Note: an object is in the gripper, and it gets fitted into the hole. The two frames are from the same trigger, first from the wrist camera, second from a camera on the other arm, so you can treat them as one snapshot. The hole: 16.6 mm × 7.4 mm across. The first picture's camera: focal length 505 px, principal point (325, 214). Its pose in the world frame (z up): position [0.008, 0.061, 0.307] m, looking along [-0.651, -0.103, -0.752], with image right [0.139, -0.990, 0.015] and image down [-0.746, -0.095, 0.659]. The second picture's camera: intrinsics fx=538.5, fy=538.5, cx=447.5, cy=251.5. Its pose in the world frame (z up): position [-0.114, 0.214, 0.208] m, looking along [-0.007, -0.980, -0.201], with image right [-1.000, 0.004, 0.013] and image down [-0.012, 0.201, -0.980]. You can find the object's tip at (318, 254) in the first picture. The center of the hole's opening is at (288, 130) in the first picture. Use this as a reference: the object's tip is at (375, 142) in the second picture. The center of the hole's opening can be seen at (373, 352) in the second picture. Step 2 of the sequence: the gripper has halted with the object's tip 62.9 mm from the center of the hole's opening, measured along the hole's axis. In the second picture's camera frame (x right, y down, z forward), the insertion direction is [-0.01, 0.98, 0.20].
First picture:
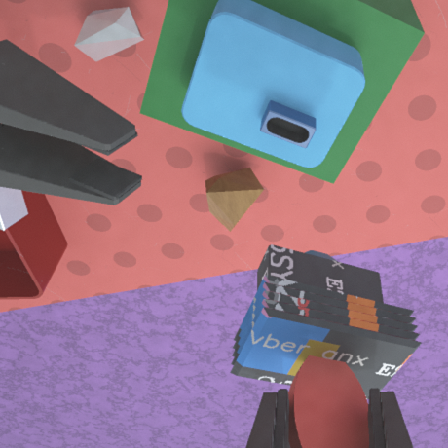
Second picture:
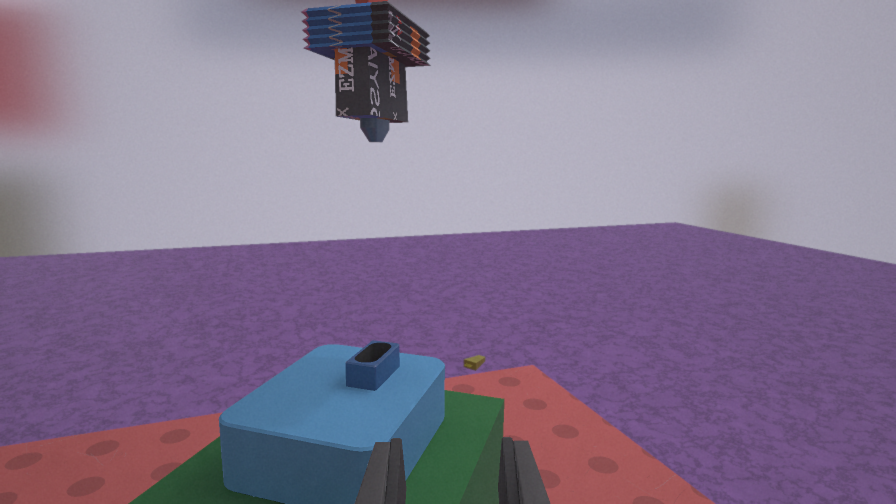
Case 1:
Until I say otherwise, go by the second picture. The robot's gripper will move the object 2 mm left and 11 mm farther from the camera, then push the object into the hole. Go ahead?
No. That move goes the wrong way. Tilt the object's rear end 2° closer to the camera, pivoting on its tip. Twist it 2° clockwise, as seen from its rear end. Move the object 2 mm left and 11 mm closer to the camera. Then guide it straight in.
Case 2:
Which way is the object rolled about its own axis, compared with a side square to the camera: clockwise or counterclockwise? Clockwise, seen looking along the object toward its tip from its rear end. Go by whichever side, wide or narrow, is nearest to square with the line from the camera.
clockwise
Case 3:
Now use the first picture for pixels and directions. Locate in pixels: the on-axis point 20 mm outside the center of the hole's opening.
(285, 161)
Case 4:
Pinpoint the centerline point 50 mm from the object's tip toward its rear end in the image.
(328, 426)
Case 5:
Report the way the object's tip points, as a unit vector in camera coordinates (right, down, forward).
[-0.05, -0.64, 0.77]
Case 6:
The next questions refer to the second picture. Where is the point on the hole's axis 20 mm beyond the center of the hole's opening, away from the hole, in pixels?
(372, 288)
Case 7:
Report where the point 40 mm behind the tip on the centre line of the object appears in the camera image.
(370, 1)
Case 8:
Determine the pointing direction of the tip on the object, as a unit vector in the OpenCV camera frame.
[0.01, 0.99, 0.17]
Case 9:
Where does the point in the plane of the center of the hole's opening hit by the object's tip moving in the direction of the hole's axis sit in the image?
(378, 339)
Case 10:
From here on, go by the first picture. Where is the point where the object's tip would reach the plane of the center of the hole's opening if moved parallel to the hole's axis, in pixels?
(317, 134)
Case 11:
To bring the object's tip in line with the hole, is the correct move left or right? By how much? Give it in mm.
left, 11 mm
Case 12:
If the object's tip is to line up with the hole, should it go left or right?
left
